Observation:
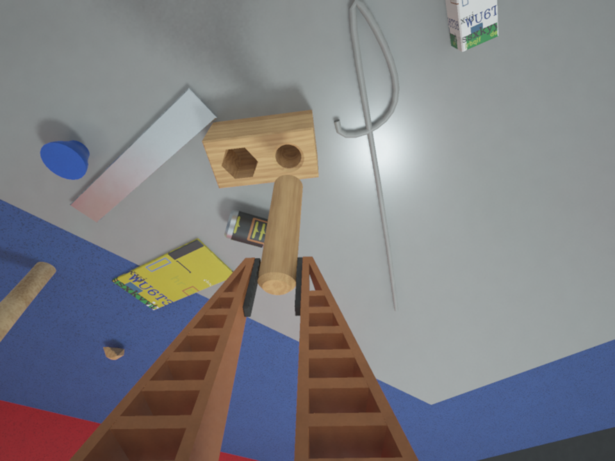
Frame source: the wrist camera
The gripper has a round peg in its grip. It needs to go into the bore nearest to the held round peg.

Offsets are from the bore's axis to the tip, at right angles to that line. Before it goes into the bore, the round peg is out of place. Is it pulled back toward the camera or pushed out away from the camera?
Pushed out
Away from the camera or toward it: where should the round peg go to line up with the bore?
Toward it
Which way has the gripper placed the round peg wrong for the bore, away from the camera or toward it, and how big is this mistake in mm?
Away from the camera, 1.3 mm.
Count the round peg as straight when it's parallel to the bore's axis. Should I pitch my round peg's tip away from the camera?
Yes.
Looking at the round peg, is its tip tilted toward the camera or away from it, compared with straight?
toward
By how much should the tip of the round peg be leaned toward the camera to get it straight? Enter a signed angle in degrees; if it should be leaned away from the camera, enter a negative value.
-8°
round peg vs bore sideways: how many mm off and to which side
1.6 mm, right
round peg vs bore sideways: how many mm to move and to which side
1.6 mm, left
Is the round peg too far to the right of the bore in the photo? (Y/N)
Y
